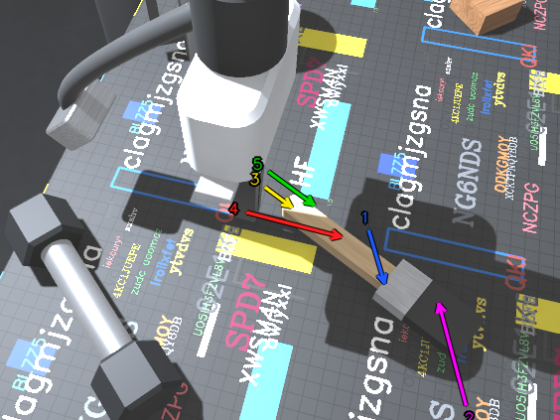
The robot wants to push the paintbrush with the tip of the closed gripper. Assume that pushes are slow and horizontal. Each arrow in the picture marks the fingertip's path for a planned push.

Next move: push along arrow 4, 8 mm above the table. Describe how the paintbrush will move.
It slides, and turns clockwise by about 15° (seen from above).
